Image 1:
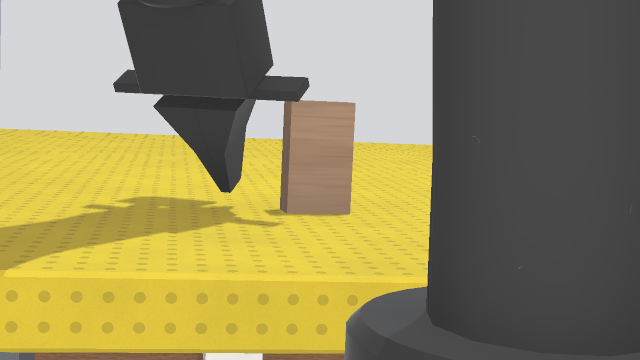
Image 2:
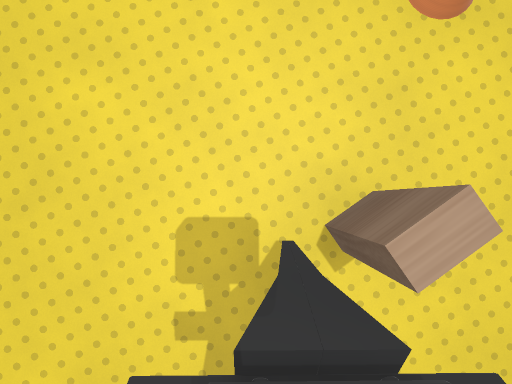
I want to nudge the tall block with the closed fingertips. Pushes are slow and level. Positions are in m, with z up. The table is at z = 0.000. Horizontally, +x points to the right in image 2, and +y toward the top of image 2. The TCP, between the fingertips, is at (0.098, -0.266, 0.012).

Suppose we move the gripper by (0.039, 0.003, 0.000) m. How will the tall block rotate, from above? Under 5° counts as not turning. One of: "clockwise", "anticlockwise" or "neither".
anticlockwise
